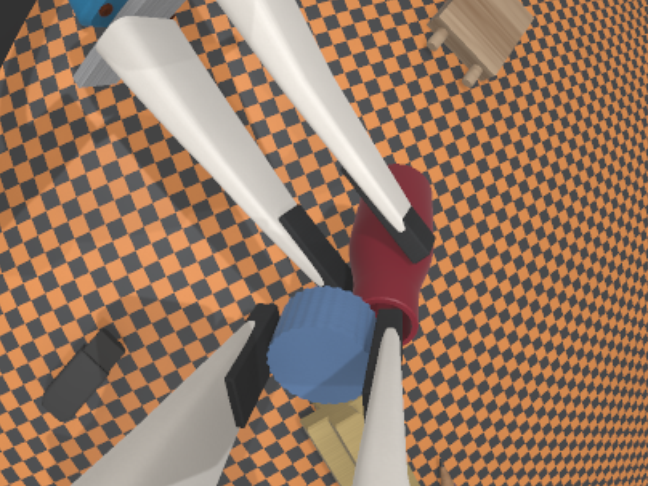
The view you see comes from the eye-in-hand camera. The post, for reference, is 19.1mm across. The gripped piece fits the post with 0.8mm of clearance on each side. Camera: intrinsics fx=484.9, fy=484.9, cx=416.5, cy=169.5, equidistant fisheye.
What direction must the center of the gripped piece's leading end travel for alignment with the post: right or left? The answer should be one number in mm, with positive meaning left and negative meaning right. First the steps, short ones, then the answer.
Leading end at (330, 326), post at (382, 325)
Gap along the axis ≈ 1.2 mm
Pushed straight on, it lands at (330, 323)
Its miss has a component of 51.3 px left
Scale that way ≈ 3.76 px/mm
Offset = 51.3 / 3.76 = 13.6 mm
Answer: -13.6
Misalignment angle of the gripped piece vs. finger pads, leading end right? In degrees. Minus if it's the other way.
-1
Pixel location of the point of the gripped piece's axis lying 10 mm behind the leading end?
(324, 350)
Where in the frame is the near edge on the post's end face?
(388, 298)
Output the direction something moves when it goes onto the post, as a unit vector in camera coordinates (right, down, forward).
[0.01, -0.40, 0.92]
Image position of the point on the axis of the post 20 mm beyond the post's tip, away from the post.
(376, 381)
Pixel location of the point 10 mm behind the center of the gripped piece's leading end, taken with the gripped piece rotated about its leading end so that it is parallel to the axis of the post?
(323, 352)
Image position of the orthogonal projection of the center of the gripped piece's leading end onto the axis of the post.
(382, 328)
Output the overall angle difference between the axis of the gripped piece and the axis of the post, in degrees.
3 degrees
